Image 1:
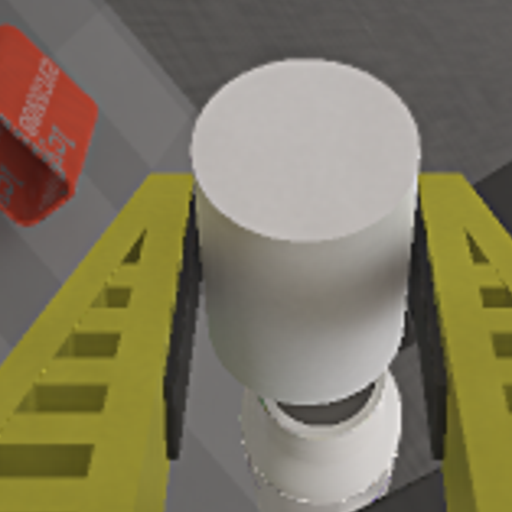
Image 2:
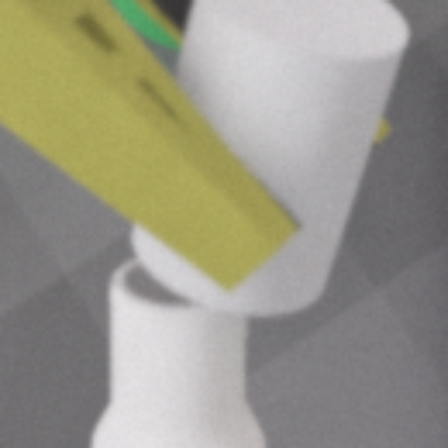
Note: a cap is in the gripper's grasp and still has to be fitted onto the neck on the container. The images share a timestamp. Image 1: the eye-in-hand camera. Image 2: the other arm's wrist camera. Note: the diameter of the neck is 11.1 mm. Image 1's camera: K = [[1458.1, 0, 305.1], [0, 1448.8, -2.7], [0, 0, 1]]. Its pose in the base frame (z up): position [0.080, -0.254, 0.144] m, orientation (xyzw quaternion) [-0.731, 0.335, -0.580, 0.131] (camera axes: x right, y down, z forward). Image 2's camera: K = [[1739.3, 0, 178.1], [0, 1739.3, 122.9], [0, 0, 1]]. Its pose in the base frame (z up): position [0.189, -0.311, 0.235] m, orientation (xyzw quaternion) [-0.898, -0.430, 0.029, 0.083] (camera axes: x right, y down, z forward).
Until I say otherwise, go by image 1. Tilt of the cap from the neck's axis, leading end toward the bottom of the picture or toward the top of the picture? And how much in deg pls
Down, 15 deg
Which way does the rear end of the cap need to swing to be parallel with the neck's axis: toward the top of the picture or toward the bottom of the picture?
Down
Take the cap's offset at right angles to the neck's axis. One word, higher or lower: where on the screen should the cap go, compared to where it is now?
lower
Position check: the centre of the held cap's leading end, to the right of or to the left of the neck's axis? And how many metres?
Left, 0.0013 m
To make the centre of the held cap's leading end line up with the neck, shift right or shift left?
Right
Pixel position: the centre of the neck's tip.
(321, 370)
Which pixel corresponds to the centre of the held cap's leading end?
(305, 316)
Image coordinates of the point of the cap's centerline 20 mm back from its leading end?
(305, 172)
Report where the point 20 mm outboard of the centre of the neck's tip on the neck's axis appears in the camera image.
(321, 301)
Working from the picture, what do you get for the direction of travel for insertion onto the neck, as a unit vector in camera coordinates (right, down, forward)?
[0.01, 0.47, 0.88]
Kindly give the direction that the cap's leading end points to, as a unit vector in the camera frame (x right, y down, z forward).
[0.00, 0.68, 0.73]
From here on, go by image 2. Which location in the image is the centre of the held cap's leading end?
(228, 258)
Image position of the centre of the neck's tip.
(178, 279)
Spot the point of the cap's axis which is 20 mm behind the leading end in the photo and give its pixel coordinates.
(293, 43)
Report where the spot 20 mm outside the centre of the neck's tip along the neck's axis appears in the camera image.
(178, 49)
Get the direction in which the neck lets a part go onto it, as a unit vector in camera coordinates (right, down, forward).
[0.00, 0.93, 0.37]
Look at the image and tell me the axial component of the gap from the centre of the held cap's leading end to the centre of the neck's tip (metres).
0.0022 m
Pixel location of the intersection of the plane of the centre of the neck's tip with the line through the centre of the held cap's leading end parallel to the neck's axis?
(228, 282)
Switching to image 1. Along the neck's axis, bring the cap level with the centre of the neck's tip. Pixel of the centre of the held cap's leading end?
(305, 323)
